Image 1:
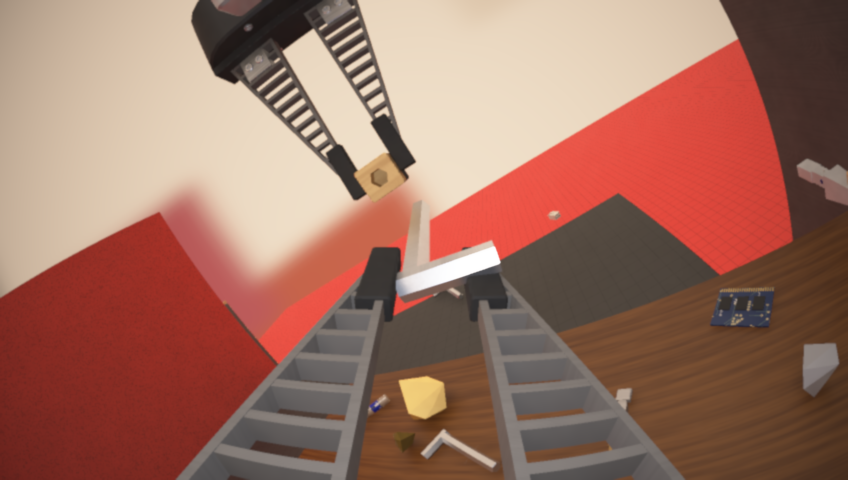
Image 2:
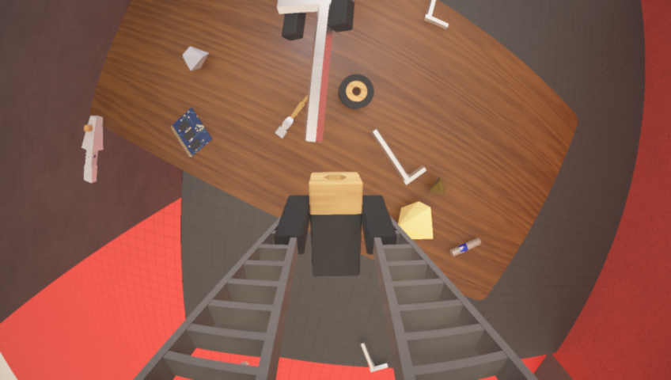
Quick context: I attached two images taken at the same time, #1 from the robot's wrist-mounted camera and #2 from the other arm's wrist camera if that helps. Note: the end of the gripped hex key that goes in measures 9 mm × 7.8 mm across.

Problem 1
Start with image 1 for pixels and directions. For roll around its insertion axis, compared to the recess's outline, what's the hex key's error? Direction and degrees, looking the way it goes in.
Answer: Clockwise 12.7°
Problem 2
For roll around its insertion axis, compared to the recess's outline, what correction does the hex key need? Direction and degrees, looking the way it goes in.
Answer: Counterclockwise 12.7°
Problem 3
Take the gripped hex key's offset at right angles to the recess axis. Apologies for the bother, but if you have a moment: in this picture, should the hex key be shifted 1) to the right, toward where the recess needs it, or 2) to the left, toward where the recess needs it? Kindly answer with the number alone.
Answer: 2
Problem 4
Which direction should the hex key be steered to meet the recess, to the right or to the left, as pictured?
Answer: It should be steered to the left.
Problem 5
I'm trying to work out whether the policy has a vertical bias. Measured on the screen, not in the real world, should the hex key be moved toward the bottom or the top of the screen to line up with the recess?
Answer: Top
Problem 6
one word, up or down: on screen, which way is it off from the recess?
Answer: down
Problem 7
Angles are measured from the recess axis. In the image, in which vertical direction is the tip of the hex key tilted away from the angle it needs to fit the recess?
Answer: Up
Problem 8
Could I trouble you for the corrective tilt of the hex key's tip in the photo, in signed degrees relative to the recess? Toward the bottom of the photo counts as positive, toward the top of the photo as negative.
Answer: +9.5°
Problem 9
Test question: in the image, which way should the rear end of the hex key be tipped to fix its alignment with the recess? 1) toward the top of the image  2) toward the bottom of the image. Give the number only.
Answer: 1
